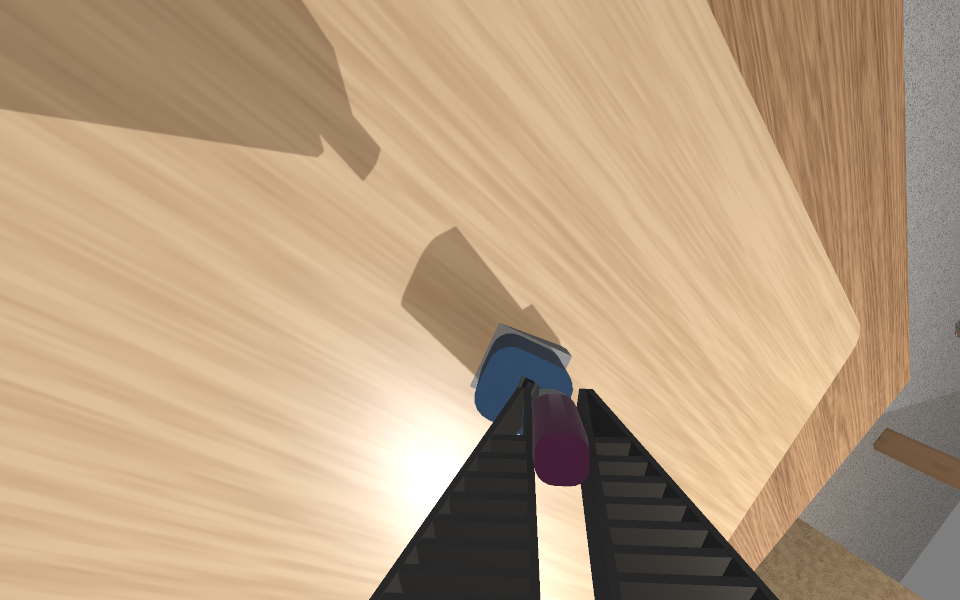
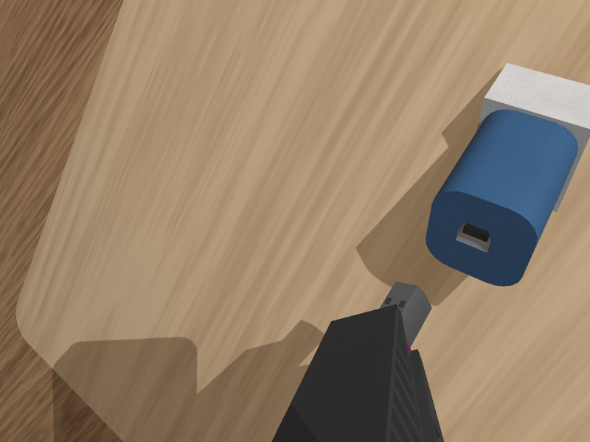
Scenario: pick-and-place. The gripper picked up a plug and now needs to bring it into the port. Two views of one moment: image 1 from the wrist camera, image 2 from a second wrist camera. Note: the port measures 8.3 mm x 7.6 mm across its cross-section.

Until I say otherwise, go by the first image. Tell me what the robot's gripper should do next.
Tilt the plug's back end 3° to the right, pivoting on its tip. Turn it 24° clockwise, as seen from its back end. Move the plug 0.58 cm to the left and 0.33 cm toward the bottom of the picture. Then push it straight in.
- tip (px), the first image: [552, 403]
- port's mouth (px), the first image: [527, 392]
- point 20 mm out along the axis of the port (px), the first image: [530, 409]
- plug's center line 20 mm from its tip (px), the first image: [555, 423]
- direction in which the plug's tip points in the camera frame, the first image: [0.10, -0.03, 0.99]
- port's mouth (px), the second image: [473, 236]
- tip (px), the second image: [411, 293]
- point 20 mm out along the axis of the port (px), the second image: [442, 295]
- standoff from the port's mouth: 2.56 cm
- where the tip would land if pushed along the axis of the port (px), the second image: [455, 218]
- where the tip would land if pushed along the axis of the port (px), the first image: [545, 382]

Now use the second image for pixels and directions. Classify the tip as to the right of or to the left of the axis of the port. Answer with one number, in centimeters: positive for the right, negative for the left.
-0.60

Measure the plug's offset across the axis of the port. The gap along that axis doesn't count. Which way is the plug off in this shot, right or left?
It's off to the left.
